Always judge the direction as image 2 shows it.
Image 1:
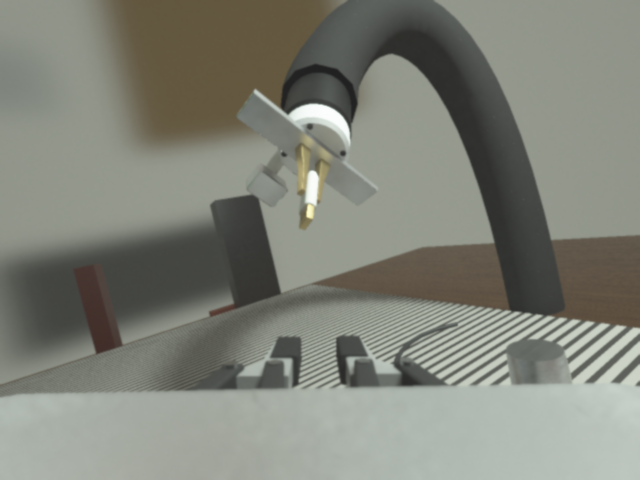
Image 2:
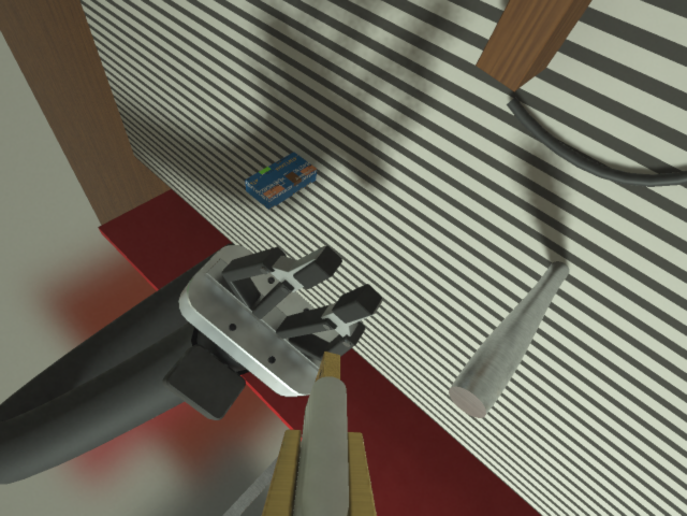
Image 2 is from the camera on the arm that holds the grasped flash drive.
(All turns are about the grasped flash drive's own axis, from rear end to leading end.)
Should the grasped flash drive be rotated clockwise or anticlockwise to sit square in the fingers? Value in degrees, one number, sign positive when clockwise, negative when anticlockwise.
-13
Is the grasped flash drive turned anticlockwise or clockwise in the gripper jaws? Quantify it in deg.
13° clockwise
